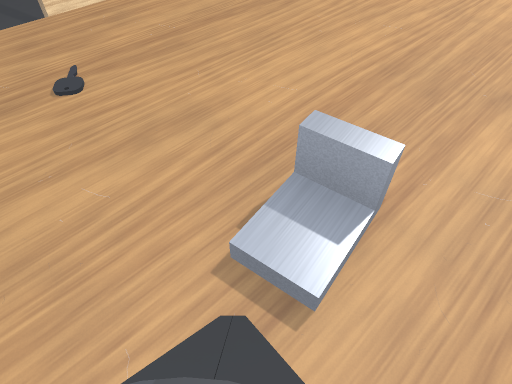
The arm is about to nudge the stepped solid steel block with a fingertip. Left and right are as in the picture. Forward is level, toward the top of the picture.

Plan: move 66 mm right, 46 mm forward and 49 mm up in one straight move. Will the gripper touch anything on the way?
No.

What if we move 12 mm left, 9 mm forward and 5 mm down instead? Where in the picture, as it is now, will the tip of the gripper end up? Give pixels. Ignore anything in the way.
(208, 307)
